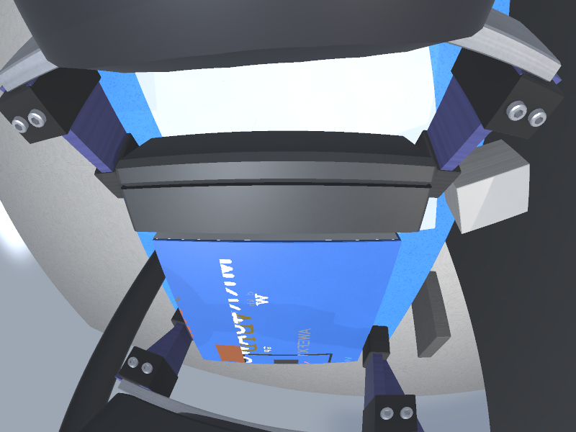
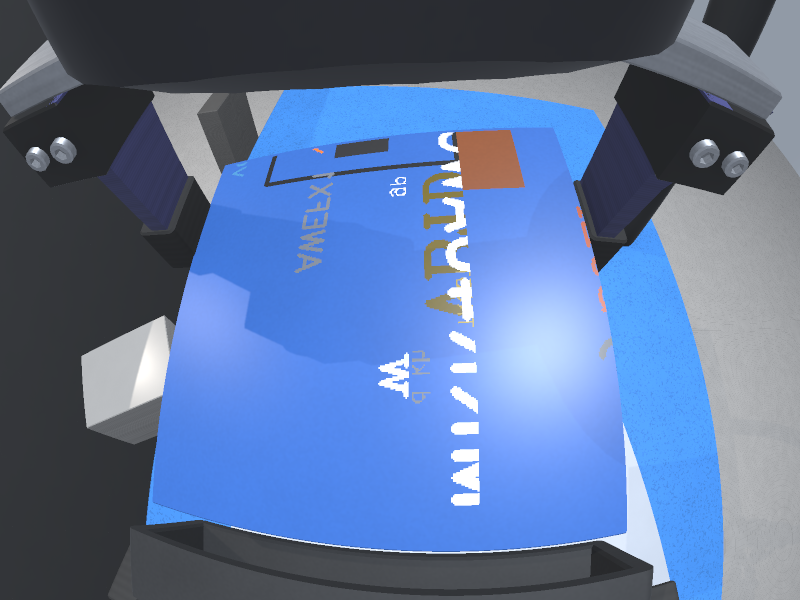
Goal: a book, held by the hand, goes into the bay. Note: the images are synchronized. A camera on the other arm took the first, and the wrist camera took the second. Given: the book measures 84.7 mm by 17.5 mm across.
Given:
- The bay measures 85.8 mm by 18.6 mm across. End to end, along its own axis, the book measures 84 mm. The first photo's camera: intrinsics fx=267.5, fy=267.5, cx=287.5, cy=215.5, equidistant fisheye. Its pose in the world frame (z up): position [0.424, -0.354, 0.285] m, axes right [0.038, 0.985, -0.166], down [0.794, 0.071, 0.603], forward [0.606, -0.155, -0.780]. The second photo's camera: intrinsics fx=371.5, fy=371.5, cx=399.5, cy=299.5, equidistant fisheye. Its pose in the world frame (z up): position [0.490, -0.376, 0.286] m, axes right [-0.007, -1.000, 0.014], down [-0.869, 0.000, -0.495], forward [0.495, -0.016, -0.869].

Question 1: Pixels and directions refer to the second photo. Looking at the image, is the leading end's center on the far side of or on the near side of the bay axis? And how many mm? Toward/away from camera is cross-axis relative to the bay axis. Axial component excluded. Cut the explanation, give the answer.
0 mm
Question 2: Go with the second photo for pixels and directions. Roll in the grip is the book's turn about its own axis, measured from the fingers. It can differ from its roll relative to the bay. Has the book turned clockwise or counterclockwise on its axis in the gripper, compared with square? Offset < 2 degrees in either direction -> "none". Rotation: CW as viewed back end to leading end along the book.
clockwise
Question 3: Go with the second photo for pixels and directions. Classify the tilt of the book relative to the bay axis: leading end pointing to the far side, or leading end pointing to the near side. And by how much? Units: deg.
0 degrees
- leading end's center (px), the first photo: [275, 226]
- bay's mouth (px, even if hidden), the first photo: [274, 210]
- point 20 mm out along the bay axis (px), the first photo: [276, 256]
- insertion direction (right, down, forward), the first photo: [0.00, -0.85, -0.53]
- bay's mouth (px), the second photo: [367, 567]
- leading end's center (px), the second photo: [367, 536]
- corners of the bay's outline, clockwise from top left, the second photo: [150, 530], [203, 523], [591, 545], [628, 567]
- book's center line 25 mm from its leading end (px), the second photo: [371, 402]
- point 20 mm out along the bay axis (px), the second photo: [370, 462]
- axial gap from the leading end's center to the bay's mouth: 6 mm
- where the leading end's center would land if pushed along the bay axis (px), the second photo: [367, 567]
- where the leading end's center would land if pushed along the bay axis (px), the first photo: [274, 211]
